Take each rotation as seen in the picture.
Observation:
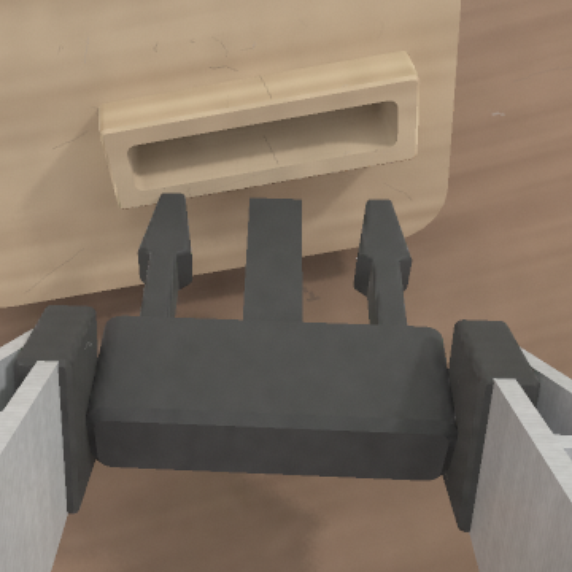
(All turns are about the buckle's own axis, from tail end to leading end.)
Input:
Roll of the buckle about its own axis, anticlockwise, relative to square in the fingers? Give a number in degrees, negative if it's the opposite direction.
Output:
0
